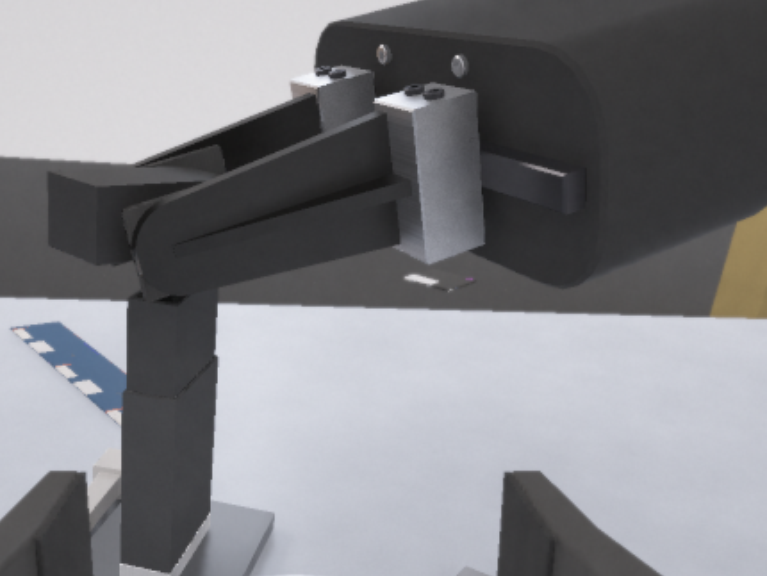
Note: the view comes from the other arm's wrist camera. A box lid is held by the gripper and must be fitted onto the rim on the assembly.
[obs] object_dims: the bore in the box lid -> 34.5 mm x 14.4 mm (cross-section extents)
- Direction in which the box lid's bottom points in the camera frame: [-0.10, 0.92, 0.38]
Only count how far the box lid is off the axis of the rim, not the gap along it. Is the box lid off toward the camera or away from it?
toward
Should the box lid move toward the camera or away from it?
away
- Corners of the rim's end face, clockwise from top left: (127, 298), (175, 266), (219, 272), (177, 306)
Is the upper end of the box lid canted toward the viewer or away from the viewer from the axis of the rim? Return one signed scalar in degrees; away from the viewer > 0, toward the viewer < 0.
1
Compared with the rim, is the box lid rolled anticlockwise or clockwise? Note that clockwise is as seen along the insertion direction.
Clockwise
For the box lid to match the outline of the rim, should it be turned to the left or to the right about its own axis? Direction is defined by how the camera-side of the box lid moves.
Right
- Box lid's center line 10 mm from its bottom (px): (145, 205)
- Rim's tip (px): (176, 284)
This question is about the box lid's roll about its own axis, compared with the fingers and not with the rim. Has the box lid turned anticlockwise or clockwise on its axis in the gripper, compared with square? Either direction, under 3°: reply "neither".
Anticlockwise
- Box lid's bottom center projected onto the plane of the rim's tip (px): (142, 302)
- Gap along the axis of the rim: 13 mm
